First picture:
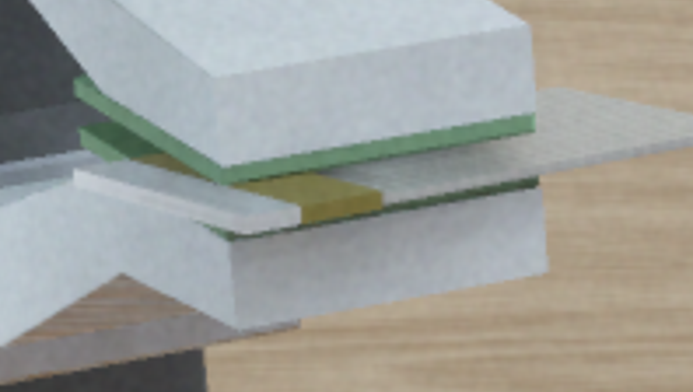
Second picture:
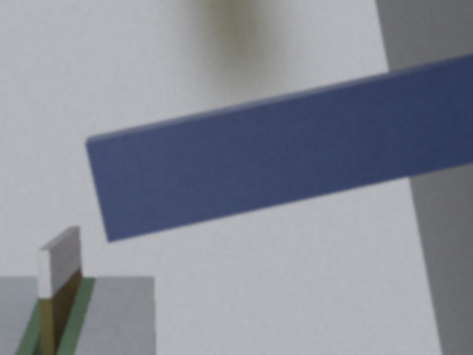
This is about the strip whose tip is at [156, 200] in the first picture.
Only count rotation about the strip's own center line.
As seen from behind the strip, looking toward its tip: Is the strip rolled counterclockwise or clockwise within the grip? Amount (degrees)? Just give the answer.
0.0°

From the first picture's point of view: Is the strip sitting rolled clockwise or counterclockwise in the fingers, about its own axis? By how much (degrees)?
0.0°
